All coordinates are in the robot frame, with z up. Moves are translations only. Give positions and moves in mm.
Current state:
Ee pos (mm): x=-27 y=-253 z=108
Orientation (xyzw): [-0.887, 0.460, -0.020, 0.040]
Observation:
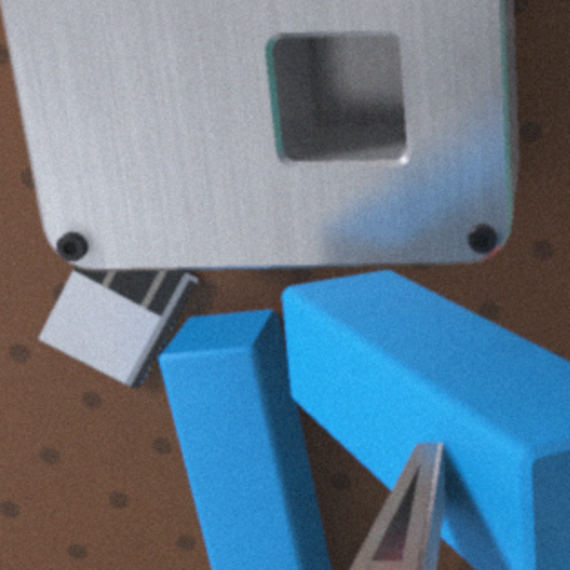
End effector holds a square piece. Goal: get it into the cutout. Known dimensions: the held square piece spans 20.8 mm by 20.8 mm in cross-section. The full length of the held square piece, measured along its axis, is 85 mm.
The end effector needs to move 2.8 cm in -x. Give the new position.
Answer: x=-55 y=-253 z=108
